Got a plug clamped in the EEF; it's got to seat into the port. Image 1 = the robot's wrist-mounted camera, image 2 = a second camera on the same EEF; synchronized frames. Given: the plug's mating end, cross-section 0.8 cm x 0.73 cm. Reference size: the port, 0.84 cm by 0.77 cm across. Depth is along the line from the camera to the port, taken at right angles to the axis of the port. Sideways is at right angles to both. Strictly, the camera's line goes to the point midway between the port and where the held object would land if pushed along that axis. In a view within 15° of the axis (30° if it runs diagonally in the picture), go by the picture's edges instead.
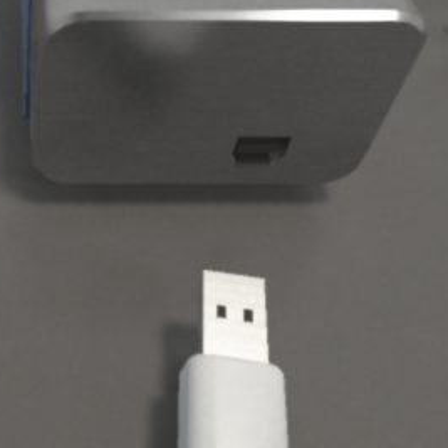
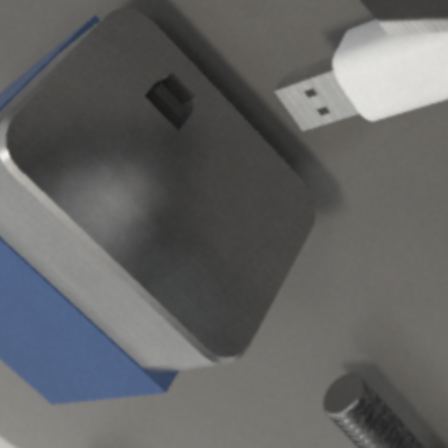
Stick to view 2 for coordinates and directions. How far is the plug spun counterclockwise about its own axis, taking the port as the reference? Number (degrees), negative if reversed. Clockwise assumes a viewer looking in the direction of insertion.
0.0
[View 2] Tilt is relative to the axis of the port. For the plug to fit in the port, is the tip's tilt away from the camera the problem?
No
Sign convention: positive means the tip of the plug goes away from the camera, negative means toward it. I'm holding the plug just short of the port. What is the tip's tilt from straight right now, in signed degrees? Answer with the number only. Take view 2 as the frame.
-9.5
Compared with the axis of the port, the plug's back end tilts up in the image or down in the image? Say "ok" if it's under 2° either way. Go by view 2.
Down
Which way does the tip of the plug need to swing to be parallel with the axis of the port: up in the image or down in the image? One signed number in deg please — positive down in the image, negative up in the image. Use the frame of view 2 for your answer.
6.3
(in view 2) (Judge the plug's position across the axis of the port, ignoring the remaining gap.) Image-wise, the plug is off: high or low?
Low
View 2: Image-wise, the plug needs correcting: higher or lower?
Higher
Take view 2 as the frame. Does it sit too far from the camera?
Yes.
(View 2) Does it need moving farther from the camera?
No.
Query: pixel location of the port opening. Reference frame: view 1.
(259, 152)
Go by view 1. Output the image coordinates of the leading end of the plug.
(227, 283)
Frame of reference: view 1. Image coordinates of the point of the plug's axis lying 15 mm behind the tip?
(230, 394)
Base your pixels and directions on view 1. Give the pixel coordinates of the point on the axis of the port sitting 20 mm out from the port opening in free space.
(292, 264)
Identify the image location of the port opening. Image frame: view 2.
(173, 99)
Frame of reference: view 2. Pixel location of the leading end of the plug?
(295, 97)
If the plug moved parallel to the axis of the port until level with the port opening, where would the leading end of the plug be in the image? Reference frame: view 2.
(211, 138)
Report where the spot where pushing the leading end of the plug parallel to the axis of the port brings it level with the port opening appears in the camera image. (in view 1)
(198, 152)
